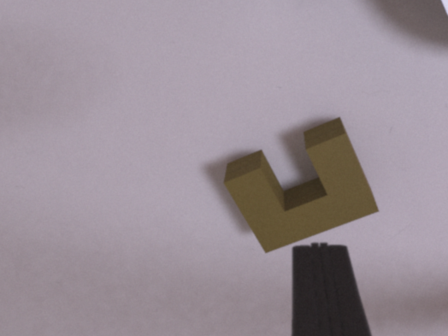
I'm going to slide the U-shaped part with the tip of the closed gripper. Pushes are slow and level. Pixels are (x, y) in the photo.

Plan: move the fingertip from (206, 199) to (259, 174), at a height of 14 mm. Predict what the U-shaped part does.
It slides, and turns clockwise by about 20° (seen from above).
